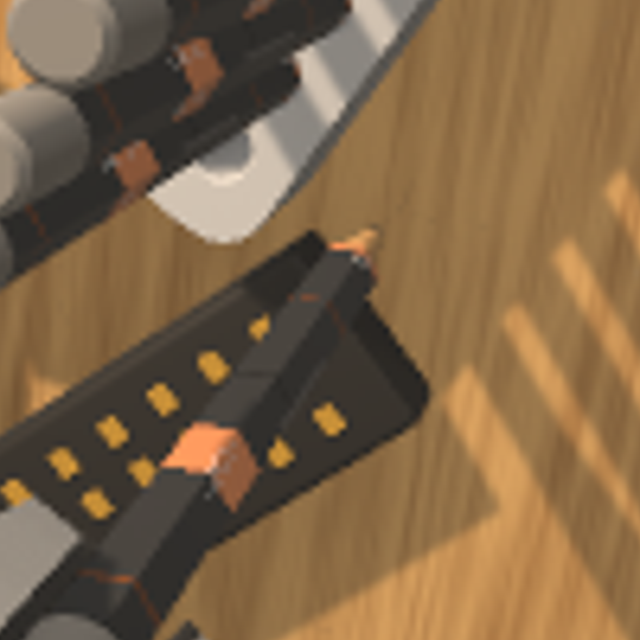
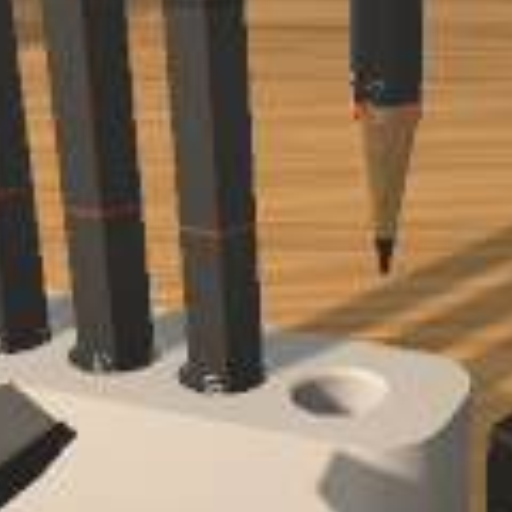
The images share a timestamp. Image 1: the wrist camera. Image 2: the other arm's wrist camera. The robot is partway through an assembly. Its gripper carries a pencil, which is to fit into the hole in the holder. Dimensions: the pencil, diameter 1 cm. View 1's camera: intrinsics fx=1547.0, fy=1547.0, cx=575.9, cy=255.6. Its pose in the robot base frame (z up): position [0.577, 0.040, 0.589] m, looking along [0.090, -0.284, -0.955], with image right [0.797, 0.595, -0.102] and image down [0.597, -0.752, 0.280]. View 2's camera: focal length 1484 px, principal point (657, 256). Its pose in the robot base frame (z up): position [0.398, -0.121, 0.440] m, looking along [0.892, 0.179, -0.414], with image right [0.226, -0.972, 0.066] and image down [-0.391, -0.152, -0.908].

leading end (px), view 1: (378, 228)
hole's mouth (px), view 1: (219, 147)
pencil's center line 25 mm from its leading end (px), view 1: (344, 276)
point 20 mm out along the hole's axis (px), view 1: (177, 176)
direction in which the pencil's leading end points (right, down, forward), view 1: [0.08, -0.30, 0.95]
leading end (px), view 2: (384, 273)
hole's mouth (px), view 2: (338, 391)
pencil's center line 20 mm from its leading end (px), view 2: (385, 136)
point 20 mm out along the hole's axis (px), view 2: (334, 240)
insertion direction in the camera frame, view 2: [-0.07, 0.91, 0.41]
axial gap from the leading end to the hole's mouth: 0.0021 m
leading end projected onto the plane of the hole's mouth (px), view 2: (384, 287)
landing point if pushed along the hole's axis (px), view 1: (381, 225)
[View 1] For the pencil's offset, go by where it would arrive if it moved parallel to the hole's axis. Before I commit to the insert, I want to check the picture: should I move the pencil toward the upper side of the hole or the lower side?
Move it toward the upper side in the picture.
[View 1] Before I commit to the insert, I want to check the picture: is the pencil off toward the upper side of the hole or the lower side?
It's off toward the lower side in the picture.
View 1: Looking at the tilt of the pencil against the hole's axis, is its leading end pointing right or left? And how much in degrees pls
1° left
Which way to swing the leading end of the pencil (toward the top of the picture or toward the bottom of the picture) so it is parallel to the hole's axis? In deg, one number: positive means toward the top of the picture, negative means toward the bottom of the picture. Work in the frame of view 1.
-1
